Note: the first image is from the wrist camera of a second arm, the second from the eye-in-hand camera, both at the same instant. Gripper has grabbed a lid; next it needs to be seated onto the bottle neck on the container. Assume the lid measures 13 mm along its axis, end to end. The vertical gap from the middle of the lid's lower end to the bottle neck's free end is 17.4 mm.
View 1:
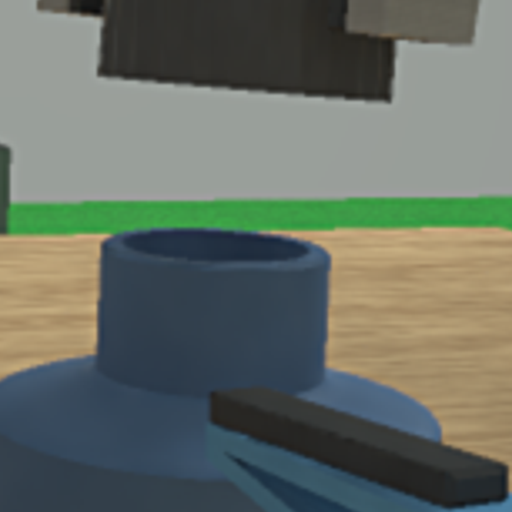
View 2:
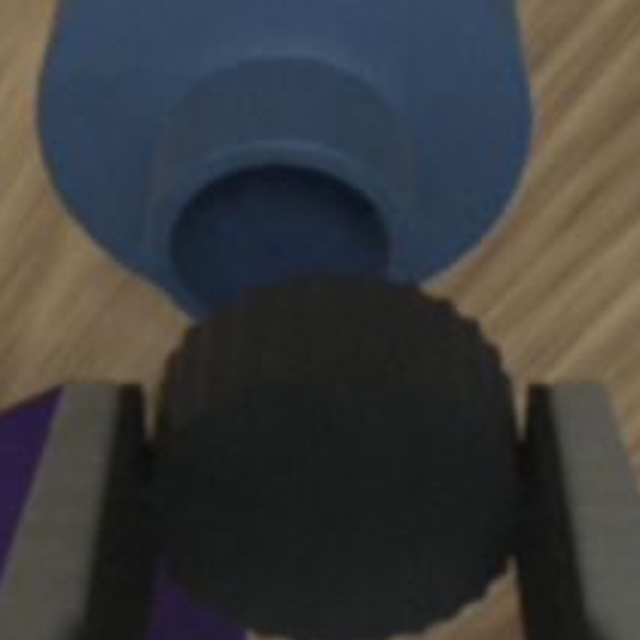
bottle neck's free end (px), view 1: (215, 245)
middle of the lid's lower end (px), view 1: (243, 89)
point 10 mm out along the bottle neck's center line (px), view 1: (219, 153)
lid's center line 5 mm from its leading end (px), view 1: (247, 41)
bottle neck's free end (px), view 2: (280, 251)
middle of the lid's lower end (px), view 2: (335, 413)
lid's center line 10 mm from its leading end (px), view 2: (335, 496)
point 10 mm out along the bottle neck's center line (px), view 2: (278, 325)
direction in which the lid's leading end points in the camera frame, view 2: [0.00, -0.59, 0.81]
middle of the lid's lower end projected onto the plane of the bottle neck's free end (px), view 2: (334, 279)
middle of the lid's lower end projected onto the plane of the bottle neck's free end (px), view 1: (236, 255)
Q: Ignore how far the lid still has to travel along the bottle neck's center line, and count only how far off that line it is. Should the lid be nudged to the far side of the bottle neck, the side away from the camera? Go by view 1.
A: Yes
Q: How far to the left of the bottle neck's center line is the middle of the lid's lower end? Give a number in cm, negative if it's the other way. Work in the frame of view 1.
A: -0.22
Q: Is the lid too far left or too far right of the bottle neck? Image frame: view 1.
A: right
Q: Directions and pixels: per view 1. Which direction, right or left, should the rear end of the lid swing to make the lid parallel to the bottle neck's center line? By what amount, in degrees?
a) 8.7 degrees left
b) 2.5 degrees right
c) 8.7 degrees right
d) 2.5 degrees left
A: d
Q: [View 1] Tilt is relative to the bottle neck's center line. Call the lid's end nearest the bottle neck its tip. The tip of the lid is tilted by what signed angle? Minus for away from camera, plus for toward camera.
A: +4.1°
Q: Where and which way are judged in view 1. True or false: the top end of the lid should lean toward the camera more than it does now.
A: True
